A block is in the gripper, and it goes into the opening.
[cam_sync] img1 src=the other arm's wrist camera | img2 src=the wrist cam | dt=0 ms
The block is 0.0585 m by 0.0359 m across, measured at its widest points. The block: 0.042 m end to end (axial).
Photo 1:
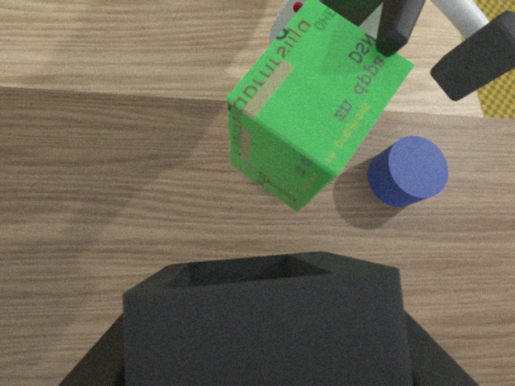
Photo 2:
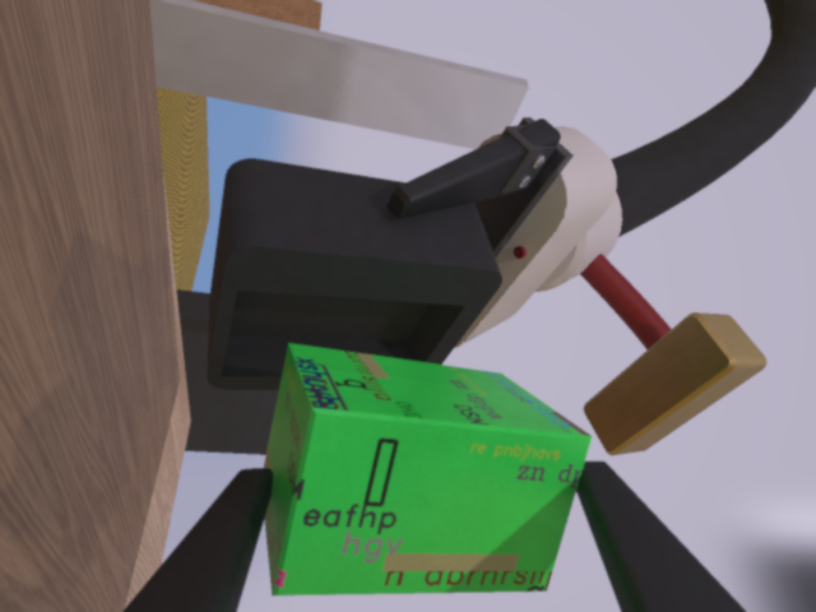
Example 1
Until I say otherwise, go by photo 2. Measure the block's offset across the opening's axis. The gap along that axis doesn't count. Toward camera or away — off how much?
8.8 mm toward the camera.
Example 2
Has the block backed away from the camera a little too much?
No
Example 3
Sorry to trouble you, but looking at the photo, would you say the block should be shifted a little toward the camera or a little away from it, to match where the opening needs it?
away
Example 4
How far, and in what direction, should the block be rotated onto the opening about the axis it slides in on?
4 degrees counterclockwise
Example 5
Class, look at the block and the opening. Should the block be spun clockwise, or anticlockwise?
anticlockwise
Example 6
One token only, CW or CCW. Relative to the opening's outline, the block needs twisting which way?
CCW
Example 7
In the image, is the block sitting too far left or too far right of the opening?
Right
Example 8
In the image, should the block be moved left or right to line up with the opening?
Left
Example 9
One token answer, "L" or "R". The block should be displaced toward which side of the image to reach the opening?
L
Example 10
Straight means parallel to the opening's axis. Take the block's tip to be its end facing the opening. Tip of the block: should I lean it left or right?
Right.
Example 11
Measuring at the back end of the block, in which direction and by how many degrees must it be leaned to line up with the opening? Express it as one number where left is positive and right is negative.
+10°
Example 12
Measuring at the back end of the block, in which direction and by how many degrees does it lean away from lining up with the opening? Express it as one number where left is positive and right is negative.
-10°
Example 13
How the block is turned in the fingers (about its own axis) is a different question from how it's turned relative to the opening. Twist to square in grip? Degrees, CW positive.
-15°
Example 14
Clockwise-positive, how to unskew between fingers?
-15°
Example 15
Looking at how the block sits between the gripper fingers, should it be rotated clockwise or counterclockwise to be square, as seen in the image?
Counterclockwise
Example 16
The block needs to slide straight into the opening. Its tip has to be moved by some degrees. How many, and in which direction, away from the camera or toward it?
40 degrees, toward the camera.
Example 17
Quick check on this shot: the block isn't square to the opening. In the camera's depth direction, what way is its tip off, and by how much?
Away from the camera, 40°
